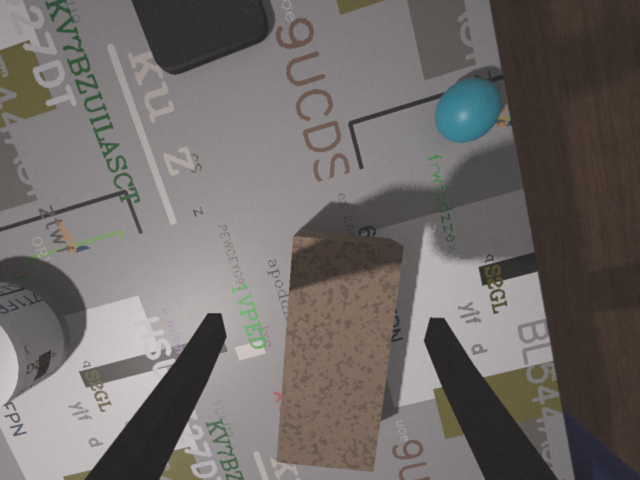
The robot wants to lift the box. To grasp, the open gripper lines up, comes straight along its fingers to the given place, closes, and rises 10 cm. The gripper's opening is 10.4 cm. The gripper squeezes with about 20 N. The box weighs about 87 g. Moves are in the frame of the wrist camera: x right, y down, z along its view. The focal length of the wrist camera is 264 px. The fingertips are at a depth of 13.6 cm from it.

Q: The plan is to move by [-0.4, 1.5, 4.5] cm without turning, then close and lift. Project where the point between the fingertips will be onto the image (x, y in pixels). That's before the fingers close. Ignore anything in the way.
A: [317, 327]

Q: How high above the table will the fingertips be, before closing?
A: 1.8 cm

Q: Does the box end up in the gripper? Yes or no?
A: Yes
